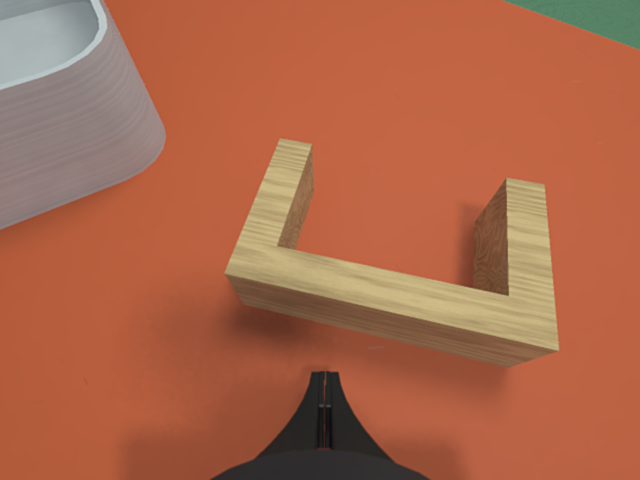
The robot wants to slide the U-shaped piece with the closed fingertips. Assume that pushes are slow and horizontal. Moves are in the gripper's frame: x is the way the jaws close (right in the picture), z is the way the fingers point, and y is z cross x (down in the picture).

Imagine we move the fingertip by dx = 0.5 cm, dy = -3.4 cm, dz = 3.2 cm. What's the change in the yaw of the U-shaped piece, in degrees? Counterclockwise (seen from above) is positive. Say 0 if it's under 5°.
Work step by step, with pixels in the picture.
The push goes from [324, 389] to [338, 271].
In the picture, it goes mostly up.
The center of mass is at [384, 267]. Projected to the push's height, it's at [381, 275].
The push's line passes left of the center of mass.
Pushing up, left of the center of mass, turns it clockwise.
Answer: -19

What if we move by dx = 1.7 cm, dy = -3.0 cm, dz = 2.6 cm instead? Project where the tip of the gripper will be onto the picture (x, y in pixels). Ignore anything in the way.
[367, 286]

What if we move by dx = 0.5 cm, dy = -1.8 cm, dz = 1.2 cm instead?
[339, 329]
